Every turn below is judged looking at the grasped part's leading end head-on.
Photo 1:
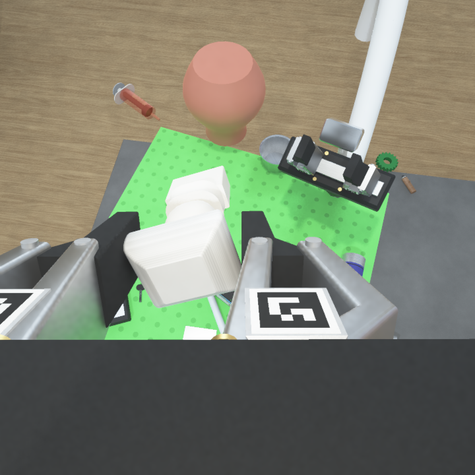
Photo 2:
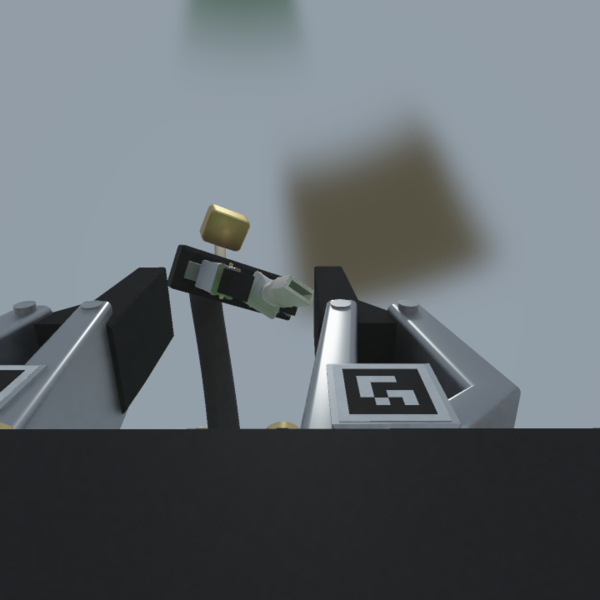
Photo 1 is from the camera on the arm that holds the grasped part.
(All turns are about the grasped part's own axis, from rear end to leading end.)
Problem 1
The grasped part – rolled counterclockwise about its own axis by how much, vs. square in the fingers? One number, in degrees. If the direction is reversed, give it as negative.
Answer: -16
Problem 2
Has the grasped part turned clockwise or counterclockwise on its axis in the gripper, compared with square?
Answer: Clockwise
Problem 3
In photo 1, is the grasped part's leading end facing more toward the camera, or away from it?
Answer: Away
